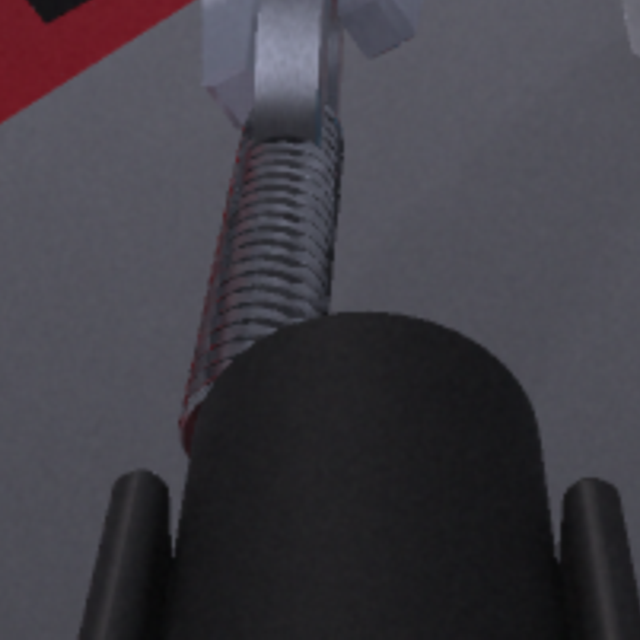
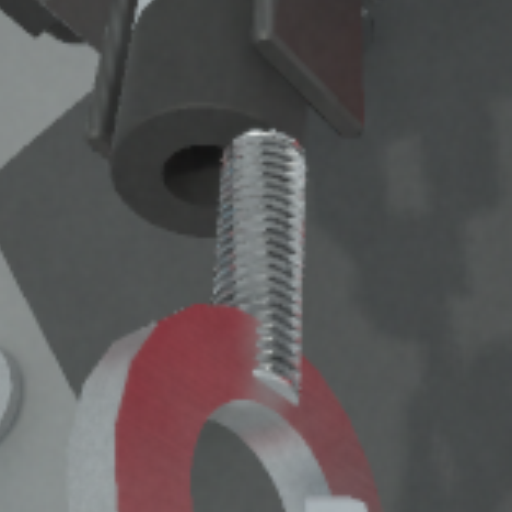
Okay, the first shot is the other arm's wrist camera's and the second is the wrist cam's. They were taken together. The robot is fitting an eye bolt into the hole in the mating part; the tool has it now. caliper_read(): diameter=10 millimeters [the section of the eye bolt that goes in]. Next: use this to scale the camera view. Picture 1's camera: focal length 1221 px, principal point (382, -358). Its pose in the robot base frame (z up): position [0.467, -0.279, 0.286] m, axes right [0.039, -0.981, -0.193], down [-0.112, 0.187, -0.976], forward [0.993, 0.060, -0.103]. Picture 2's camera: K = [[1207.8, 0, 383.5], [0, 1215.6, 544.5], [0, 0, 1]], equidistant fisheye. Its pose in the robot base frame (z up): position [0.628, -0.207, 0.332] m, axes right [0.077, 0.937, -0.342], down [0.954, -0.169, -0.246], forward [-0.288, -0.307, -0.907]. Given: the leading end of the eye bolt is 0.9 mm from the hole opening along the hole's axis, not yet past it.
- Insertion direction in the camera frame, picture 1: [0.00, 0.28, -0.96]
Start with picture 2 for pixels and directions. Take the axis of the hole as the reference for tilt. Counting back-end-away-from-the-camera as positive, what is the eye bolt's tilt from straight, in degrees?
2 degrees
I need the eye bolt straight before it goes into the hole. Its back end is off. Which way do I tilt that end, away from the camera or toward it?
Toward the camera.
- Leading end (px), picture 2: (264, 156)
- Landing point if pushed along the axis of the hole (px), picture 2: (265, 151)
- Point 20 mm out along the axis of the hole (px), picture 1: (370, 230)
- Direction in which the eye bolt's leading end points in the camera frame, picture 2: [-0.01, -0.91, 0.41]
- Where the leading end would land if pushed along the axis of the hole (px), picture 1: (245, 451)
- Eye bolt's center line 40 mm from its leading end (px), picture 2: (250, 457)
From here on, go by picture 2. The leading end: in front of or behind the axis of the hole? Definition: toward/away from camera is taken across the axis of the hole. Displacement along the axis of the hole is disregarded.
In front
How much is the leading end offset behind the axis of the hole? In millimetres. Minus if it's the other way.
-5.0
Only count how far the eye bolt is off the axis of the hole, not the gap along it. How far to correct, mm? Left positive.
6.7 mm
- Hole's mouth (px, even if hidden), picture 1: (367, 446)
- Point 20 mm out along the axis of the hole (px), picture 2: (194, 307)
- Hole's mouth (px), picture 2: (206, 176)
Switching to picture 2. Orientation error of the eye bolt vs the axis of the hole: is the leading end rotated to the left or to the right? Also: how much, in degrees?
0 deg
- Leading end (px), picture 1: (247, 440)
